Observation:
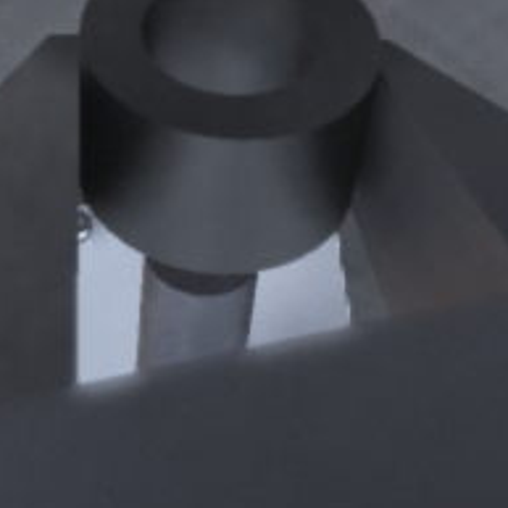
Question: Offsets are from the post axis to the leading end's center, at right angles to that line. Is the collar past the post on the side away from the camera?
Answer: No
